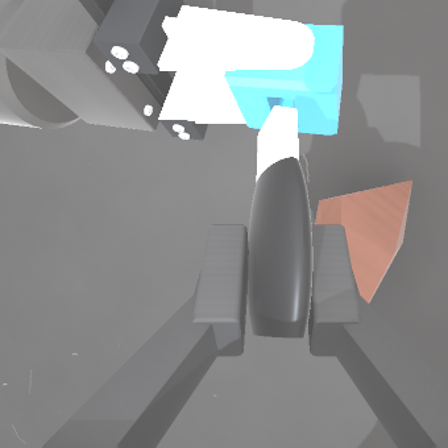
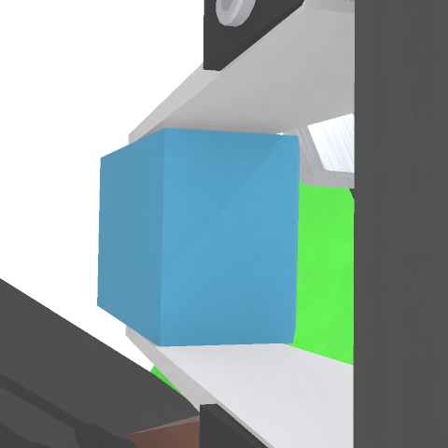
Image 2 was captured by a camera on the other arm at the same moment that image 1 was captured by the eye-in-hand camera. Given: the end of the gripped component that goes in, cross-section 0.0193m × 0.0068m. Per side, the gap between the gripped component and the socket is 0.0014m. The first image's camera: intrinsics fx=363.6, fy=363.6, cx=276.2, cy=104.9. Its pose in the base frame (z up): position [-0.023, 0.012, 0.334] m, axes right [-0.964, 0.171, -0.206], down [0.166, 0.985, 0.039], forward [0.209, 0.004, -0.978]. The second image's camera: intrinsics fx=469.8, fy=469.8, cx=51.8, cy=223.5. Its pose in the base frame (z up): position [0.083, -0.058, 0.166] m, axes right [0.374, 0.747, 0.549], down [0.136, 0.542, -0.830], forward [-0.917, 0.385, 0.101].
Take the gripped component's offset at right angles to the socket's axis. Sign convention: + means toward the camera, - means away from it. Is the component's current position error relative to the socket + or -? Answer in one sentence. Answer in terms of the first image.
The error is +.

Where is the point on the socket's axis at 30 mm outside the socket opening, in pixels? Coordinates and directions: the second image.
(364, 244)

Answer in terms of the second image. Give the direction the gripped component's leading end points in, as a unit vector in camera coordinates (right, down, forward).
[-0.94, -0.02, -0.35]

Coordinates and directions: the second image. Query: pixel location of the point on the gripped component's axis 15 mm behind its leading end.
(345, 146)

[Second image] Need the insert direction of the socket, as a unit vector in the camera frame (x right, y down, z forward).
[-0.98, -0.02, -0.18]

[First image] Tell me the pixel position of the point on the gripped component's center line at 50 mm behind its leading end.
(276, 306)

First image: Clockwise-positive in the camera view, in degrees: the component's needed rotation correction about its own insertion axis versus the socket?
-25°

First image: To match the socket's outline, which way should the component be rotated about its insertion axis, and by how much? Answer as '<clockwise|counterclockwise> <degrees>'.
counterclockwise 25

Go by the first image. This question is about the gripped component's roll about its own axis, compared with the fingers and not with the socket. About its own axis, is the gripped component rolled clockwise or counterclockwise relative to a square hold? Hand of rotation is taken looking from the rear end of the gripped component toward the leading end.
Clockwise

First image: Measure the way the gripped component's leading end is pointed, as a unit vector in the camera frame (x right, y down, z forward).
[0.00, -0.86, 0.51]

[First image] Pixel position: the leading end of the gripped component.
(276, 121)

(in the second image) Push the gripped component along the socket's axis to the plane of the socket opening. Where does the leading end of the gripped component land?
(238, 138)

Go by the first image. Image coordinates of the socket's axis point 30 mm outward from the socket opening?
(267, 189)

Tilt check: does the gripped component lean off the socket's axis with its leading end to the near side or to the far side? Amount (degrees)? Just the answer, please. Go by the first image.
Far side, 2°

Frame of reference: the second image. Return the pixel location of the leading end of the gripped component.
(299, 141)

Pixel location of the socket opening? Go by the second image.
(246, 242)

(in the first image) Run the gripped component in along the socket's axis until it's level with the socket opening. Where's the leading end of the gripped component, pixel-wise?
(284, 79)

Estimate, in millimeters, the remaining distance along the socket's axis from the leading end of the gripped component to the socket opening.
15.5 mm

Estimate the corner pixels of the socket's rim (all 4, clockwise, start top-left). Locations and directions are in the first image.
(265, 98), (291, 99), (297, 128), (274, 125)

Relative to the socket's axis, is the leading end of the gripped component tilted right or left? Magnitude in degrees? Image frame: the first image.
Left, 10°

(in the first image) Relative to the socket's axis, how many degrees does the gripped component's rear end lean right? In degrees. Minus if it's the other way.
10

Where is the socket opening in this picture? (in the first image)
(282, 113)
